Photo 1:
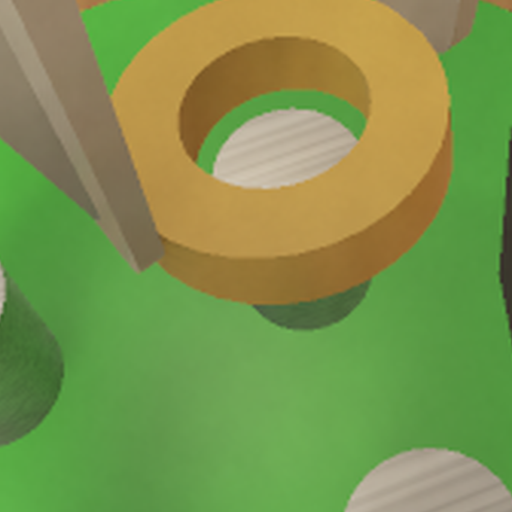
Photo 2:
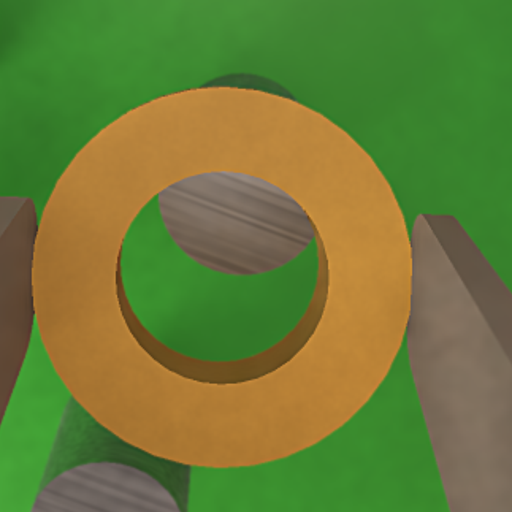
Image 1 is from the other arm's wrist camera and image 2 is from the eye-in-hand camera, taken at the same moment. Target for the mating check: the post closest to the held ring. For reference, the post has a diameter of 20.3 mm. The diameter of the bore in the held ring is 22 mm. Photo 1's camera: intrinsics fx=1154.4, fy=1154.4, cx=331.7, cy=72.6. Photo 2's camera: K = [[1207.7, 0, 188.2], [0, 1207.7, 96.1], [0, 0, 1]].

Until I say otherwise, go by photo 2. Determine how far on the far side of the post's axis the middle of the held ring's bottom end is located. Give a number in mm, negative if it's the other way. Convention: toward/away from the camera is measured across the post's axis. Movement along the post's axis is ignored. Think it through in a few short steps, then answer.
Photo 2: leading end at (219, 263), post at (242, 194)
Photo 1: leading end at (287, 159), post at (289, 175)
Let g be the gap along the axis, d the offset away from photo 2's camera, and s the offset to the right in photo 2
s ≈ -2.5 mm
In photo 2 it looks 7.5 mm out along the axis: 0.25 g + 0.97 d + 0.03 s = 7.5
In photo 1 it looks 1.9 mm out along the axis: 0.47 g - 0.76 d + 0.44 s = 1.9
Solving: g = 13.4 mm, d = 4.4 mm
Final answer: 4.4
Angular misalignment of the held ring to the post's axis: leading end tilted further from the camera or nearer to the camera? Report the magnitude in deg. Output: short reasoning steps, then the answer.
Leading end at (219, 263)
10 mm back along its center line: (222, 278)
If it were straight, that would be at (218, 293)
The difference has a component of 14.6 px nearer to the camera
At about 9.33 px/mm, that's 14.6 / 9.33 = 1.6 mm
Its tail end leans asin(1.6 / 10) = 9° that way, so its leading end points further from the camera
Final answer: further, 9°
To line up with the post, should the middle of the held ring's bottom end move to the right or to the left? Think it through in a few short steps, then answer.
Leading end at (219, 263), post at (242, 194)
Gap along the axis ≈ 13.3 mm
Pushed straight on, it lands at (221, 229)
Its miss has a component of 20.4 px to the left
Scale that way ≈ 8.25 px/mm
Offset = 20.4 / 8.25 = 2.5 mm
Final answer: right
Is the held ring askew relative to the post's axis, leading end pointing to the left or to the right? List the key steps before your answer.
Leading end at (219, 263)
10 mm back along its center line: (222, 278)
If it were straight, that would be at (218, 293)
The difference has a component of 3.9 px to the right
At about 9.76 px/mm, that's 3.9 / 9.76 = 0.4 mm
Its tail end leans asin(0.4 / 10) = 2° that way, so its leading end points to the left
Final answer: left
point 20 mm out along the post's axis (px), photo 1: (275, 95)
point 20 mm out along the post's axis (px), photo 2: (243, 243)
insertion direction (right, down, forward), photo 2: [0.04, -0.18, 0.98]
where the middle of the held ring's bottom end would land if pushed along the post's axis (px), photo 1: (296, 209)
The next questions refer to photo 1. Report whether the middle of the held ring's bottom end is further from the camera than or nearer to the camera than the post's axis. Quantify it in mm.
nearer, 5.0 mm
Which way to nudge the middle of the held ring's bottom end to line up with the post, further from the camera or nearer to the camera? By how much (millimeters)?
further, 5.0 mm
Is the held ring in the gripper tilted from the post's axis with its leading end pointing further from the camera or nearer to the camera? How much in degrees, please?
nearer, 9°
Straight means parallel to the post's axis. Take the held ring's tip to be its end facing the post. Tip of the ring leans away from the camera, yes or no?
No
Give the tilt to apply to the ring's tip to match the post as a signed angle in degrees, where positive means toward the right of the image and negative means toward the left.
-2°
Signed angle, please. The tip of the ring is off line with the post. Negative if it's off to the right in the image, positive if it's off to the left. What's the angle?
-2°
